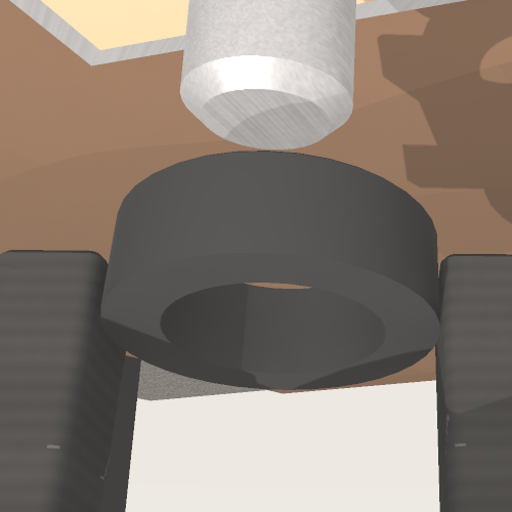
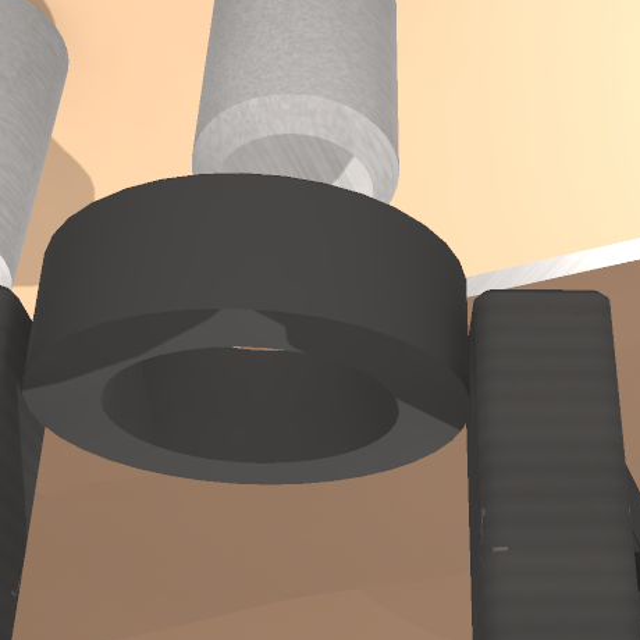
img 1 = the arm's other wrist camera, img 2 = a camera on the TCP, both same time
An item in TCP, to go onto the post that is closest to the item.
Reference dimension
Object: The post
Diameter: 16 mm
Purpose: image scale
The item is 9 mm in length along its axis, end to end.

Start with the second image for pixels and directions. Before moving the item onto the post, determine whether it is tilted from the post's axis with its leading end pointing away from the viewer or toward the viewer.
toward
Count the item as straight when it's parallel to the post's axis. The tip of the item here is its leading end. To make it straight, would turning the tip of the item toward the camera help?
No
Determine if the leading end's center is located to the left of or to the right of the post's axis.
left
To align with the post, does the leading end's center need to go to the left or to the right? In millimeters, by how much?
2.0 mm right
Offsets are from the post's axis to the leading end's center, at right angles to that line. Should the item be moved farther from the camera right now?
Yes
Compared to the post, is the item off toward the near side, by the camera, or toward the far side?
Toward the near side, 1.6 mm.
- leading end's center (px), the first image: (281, 241)
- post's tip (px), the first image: (266, 121)
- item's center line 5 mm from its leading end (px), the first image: (278, 290)
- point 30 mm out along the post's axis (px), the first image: (245, 448)
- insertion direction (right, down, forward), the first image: [0.00, -0.95, 0.30]
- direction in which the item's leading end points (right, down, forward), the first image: [-0.02, -0.88, 0.47]
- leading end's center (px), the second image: (260, 289)
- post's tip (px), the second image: (295, 191)
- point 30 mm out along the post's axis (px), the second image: (273, 549)
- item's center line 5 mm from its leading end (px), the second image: (256, 354)
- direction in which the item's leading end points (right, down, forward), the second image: [-0.02, -0.88, 0.47]
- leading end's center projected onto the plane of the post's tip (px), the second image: (270, 174)
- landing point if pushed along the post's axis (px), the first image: (287, 130)
